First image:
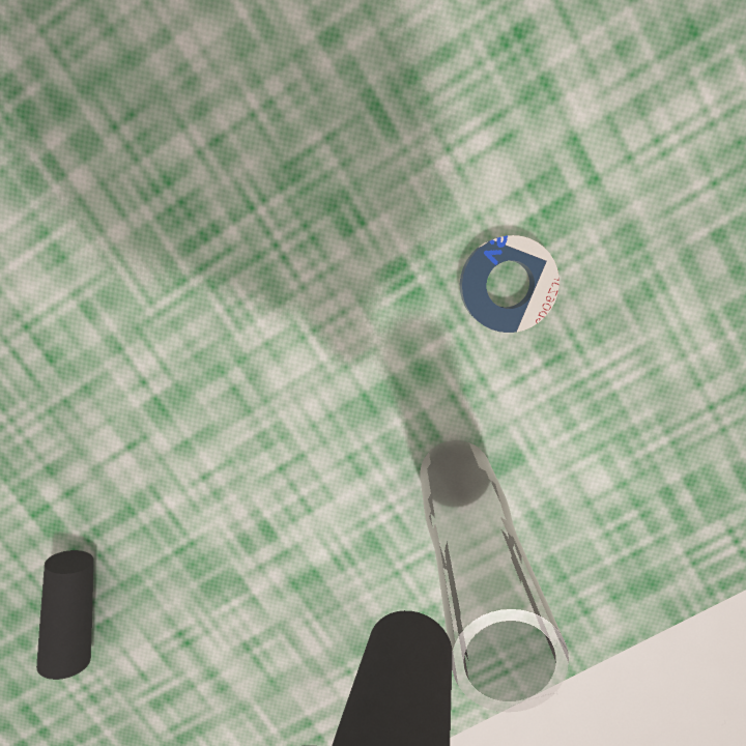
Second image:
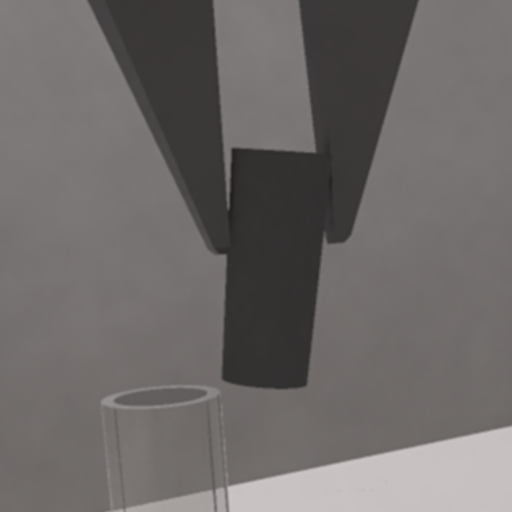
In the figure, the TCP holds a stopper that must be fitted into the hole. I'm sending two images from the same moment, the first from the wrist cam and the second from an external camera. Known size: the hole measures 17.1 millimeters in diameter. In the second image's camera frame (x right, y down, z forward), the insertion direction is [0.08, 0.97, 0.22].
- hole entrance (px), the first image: [509, 661]
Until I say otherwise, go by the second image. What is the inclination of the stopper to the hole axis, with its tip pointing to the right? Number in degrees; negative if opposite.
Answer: -8
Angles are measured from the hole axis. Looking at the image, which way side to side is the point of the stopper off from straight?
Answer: Left
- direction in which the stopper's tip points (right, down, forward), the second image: [-0.06, 0.97, 0.21]
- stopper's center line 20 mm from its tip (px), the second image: [272, 270]
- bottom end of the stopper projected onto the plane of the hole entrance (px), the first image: [409, 644]
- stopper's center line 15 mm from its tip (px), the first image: [398, 709]
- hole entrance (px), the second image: [160, 396]
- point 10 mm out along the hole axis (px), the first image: [521, 702]
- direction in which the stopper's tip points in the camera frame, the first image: [0.18, -0.18, 0.97]
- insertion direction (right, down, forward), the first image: [0.04, -0.19, 0.98]
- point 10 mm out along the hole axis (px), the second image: [155, 341]
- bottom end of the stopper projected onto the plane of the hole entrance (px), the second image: [264, 388]
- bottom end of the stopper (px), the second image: [264, 381]
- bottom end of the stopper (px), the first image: [410, 648]
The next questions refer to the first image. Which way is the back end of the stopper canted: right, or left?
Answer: It's canted left.
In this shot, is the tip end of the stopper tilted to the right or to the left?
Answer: It's tilted to the right.
